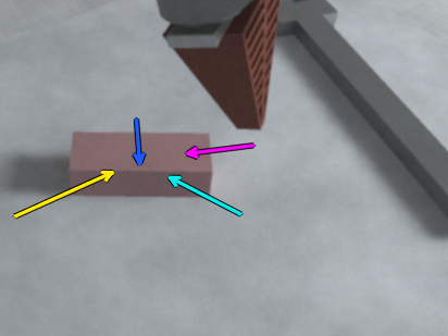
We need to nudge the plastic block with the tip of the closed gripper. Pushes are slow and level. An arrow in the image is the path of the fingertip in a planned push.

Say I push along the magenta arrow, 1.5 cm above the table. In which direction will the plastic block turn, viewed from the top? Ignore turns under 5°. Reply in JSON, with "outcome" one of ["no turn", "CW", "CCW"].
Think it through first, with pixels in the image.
The push goes from [253, 145] to [187, 153].
In the image, it goes mostly left.
The center of mass is at [140, 164]. Projected to the push's height, it's at [140, 159].
The push's line passes through the center of mass.
Pushing left, through the center of mass, slides it with almost no turn.
Answer: {"outcome": "no turn"}
